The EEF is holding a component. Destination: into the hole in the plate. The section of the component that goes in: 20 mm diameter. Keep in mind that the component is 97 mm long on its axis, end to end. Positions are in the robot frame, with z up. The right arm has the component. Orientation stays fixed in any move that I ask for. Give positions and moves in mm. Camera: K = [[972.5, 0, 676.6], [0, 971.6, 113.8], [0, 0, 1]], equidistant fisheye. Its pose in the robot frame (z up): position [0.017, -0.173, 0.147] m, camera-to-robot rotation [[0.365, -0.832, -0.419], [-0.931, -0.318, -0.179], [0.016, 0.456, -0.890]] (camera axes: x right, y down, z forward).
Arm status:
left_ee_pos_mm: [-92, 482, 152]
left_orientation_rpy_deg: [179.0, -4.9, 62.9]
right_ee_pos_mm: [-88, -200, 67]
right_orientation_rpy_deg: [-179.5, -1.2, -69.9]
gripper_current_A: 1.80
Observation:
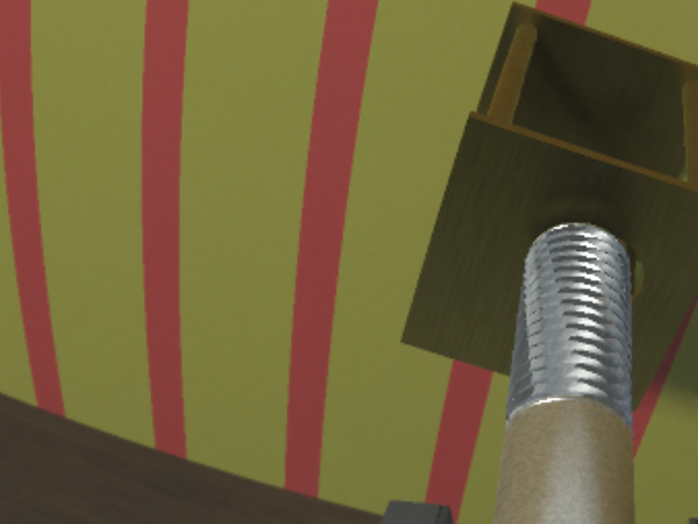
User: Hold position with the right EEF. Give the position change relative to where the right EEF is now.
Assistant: [0, 0, 0]
